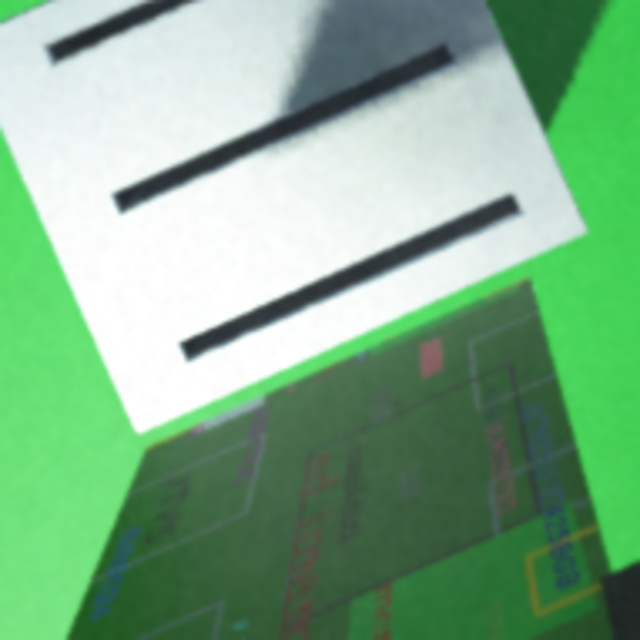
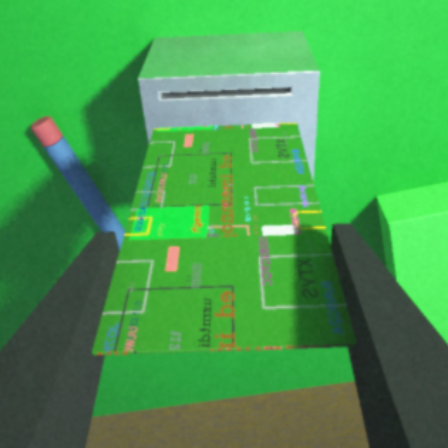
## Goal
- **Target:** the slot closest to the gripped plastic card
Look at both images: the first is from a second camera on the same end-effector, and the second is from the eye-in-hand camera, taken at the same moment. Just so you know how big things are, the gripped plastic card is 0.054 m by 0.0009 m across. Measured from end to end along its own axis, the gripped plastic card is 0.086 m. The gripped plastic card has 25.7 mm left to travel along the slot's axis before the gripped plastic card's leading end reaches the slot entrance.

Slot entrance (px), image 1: (350,277)
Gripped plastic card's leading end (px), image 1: (339,364)
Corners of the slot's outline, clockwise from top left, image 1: (179,343), (513,194), (521,212), (187,361)
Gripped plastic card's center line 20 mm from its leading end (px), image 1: (327,459)
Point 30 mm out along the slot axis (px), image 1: (337,383)
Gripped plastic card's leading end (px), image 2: (225,126)
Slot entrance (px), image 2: (225,93)
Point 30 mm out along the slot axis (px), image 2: (225,132)
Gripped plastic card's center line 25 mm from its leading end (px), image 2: (224,166)
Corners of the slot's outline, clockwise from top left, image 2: (159,93), (291,87), (291,94), (160,99)
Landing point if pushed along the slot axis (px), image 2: (225,94)
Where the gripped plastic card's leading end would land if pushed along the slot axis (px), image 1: (349,277)
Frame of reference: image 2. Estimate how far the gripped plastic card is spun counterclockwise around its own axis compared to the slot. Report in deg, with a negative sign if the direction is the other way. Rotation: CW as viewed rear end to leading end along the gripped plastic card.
0
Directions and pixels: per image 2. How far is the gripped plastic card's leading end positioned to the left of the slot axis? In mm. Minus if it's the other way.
0
